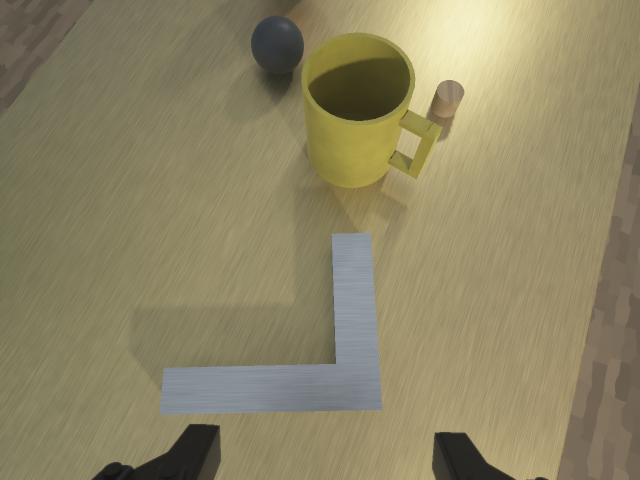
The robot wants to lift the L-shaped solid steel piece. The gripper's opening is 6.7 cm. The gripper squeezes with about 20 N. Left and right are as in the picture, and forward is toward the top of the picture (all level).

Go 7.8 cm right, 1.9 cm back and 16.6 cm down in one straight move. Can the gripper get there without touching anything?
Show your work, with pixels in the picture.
Path of the gripper's tip: [326, 446] to [439, 438]
Height above the table: 18.0 cm to 1.3 cm
Nothing is in the way.
Answer: Yes.
